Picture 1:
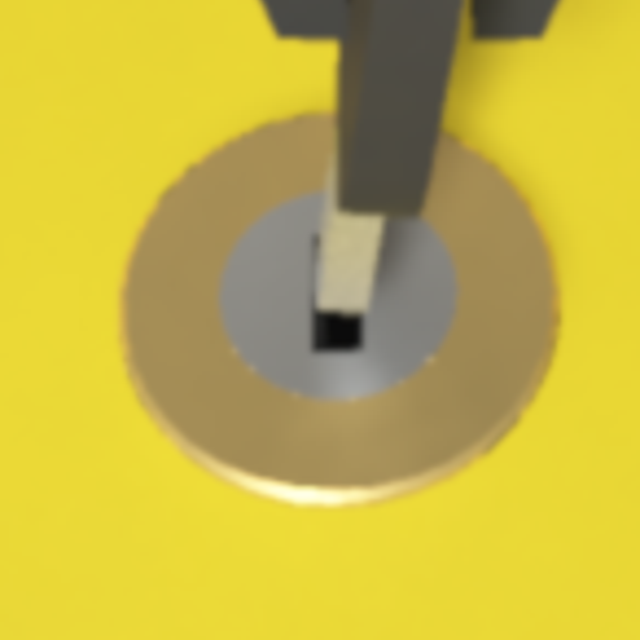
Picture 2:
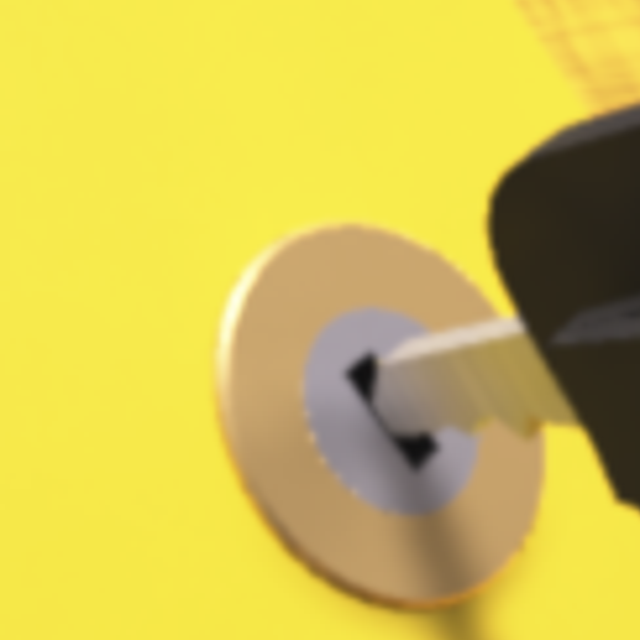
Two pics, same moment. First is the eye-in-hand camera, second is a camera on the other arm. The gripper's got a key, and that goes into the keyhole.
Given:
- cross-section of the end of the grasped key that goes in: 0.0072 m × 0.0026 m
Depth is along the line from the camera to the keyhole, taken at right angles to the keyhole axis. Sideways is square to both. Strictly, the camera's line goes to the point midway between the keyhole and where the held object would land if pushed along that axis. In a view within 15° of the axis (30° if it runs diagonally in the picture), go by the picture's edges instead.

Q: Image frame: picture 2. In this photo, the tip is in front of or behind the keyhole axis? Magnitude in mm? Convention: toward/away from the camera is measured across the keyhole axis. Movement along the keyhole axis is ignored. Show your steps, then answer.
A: Picture 2: tip at [395, 408], keyhole at [392, 411]
Picture 1: tip at [338, 289], keyhole at [338, 291]
Let g be the gap along the axis, d the offset away from picture 2's camera, and s the offset downward in picture 2
s ≈ -0.1 mm
In picture 2 it looks 0.3 mm out along the axis: 0.65 g + 0.76 d = 0.3
In picture 1 it looks 0.0 mm across the axis (right is positive): -0.95 d + 0.31 s = 0.0
Solving: g = 0.5 mm, d = 0.0 mm
So: 0.0 mm
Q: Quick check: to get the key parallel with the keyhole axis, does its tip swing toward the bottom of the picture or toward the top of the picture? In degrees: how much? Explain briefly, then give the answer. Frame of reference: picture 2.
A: Tip at [395, 408]
10 mm back along its center line: [493, 388]
If it were straight, that would be at [495, 358]
The difference has a component of 26.4 px toward the bottom of the picture
At about 17.23 px/mm, that's 26.4 / 17.23 = 1.5 mm
Its rear end leans asin(1.5 / 10) = 9° that way, so its tip points toward the top of the picture
So: 9° down
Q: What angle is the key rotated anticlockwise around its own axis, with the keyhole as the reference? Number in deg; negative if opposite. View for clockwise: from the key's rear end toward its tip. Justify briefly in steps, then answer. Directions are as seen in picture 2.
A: Across its tip, its midline runs from [386, 393] to [404, 423]
Matched to the keyhole, that would run from [386, 393] to [404, 423]
So it's rolled about 0°
So: 0
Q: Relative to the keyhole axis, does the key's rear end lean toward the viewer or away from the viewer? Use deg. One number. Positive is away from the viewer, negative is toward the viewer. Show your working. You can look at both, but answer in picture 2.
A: Tip at [395, 408]
10 mm back along its center line: [493, 388]
If it were straight, that would be at [495, 358]
The difference has a component of 13.8 px toward the viewer
At about 12.59 px/mm, that's 13.8 / 12.59 = 1.1 mm
Its rear end leans asin(1.1 / 10) = 6° that way, so its tip points away from the viewer
So: -6
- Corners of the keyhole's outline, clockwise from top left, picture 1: [314, 233], [365, 232], [363, 352], [310, 352]
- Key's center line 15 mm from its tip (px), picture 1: [366, 110]
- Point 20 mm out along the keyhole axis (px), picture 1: [318, 87]
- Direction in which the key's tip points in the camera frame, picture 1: [-0.12, 0.67, 0.74]
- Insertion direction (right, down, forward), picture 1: [0.02, 0.57, 0.82]
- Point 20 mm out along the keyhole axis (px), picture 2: [600, 306]
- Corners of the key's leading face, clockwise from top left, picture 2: [372, 405], [400, 382], [418, 411], [390, 435]
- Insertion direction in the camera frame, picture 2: [-0.61, 0.16, 0.78]
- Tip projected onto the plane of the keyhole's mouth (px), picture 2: [391, 410]
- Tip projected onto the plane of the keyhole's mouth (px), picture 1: [339, 293]
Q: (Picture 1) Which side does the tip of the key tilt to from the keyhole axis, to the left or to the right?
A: Left
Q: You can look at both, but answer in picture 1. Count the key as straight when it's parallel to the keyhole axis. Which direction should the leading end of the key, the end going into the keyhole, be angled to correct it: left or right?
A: right
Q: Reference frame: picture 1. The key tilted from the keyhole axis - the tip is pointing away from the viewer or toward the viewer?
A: Toward
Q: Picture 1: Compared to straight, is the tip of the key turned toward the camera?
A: Yes
